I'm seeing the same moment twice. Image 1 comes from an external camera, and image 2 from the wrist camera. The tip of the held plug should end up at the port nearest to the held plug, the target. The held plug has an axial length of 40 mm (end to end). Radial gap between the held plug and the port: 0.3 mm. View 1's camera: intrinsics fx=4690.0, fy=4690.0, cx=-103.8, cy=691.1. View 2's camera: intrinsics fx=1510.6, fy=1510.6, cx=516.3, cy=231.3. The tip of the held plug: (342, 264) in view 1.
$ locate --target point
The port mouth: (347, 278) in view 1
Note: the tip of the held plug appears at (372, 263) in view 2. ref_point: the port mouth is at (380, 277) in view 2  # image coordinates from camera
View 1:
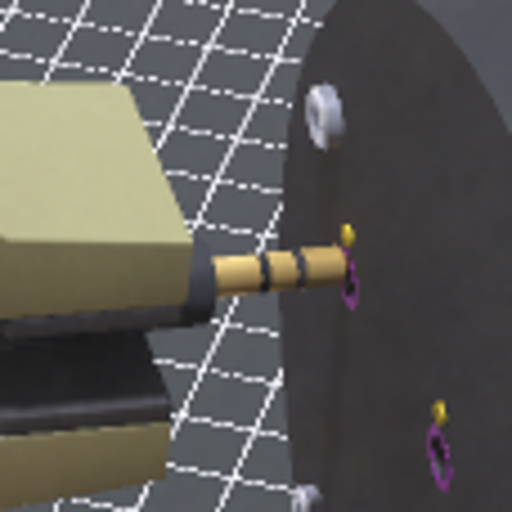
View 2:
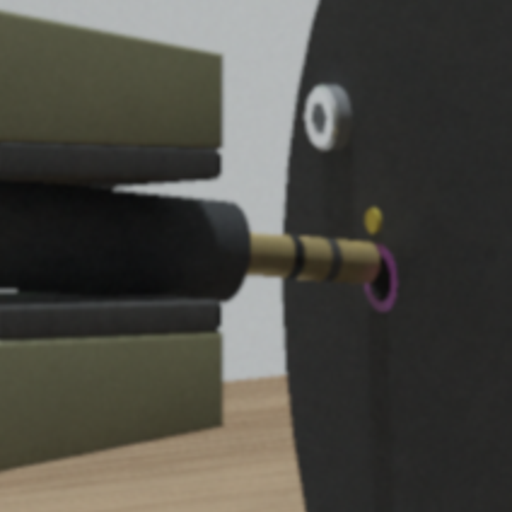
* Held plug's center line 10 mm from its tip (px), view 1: (239, 275)
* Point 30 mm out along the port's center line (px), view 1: (21, 336)
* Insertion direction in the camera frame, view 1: [0.97, -0.19, 0.15]
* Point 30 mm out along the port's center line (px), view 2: (21, 320)
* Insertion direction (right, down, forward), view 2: [0.82, -0.09, 0.56]
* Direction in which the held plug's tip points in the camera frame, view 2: [0.76, 0.08, 0.65]
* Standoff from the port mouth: 0 mm
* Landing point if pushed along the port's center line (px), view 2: (376, 263)
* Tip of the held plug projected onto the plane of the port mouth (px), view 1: (346, 263)
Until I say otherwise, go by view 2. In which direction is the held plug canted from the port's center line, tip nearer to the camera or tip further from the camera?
Further
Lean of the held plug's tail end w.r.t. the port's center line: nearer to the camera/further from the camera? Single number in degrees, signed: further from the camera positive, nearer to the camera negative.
-7
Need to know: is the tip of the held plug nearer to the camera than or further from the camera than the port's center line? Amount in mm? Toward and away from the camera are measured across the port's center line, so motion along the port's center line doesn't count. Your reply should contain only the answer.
0 mm
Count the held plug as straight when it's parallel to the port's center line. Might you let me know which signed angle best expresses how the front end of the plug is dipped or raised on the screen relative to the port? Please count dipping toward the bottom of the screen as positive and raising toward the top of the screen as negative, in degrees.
+9°
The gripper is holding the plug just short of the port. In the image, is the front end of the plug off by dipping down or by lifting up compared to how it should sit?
down
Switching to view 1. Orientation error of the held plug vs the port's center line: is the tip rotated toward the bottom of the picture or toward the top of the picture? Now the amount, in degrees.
4° down
